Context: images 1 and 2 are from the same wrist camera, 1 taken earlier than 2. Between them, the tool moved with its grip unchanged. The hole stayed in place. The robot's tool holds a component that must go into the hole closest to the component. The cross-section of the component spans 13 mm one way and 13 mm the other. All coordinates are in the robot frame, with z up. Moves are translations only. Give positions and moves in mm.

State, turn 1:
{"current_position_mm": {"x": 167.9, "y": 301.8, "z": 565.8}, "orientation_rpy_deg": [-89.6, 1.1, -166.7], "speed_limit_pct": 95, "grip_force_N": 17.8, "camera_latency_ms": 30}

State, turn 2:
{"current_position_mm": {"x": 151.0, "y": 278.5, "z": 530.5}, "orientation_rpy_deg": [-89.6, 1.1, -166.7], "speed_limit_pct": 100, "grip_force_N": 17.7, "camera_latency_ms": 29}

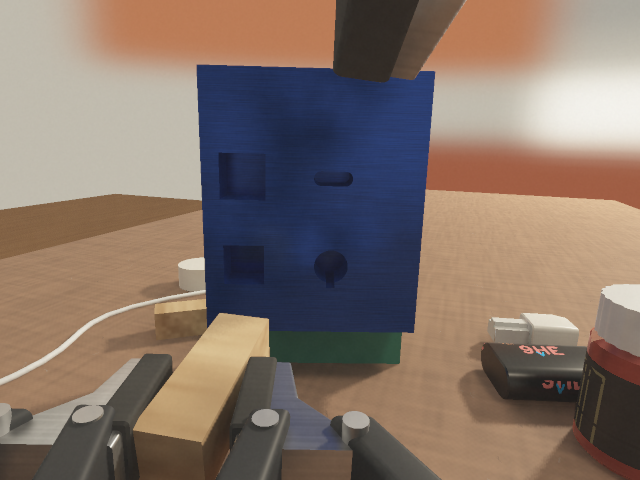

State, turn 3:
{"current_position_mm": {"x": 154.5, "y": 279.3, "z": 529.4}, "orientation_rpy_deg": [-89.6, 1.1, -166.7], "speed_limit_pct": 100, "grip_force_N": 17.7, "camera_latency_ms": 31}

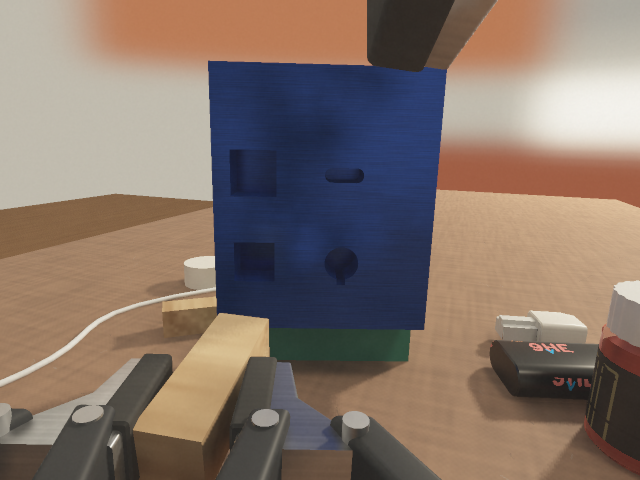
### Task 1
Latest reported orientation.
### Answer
[-89.6, 1.1, -166.7]
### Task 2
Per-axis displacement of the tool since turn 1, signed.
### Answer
{"x": -13.4, "y": -22.5, "z": -36.4}
